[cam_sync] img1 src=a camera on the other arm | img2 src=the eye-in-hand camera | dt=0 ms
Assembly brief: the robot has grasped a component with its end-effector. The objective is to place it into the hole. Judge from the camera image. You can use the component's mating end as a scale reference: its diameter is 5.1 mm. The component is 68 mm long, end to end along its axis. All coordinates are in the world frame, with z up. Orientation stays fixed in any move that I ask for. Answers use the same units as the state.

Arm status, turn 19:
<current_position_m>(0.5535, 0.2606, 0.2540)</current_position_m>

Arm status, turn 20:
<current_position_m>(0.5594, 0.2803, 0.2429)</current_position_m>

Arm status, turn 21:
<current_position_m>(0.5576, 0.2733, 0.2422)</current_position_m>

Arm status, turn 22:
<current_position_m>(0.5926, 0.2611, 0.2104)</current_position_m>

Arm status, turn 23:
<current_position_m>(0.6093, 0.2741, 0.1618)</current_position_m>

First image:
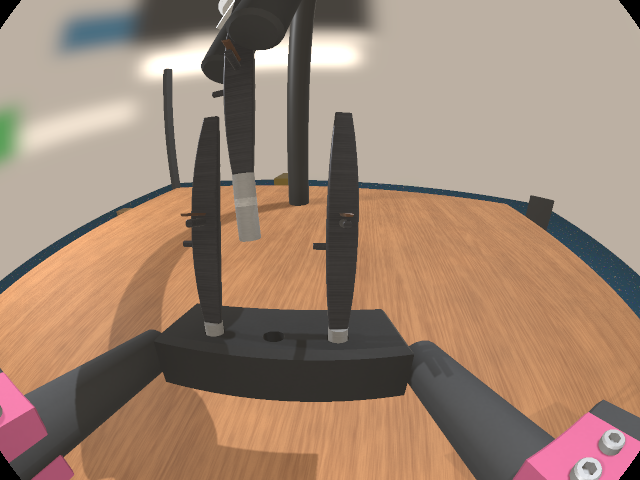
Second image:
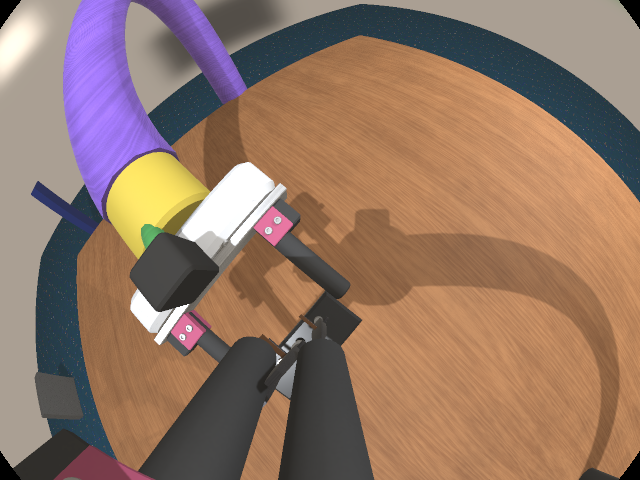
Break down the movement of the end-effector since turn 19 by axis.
(0.0558, 0.0135, -0.0922)

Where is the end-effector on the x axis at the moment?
0.6093

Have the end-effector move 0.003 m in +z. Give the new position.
(0.6093, 0.2741, 0.1648)
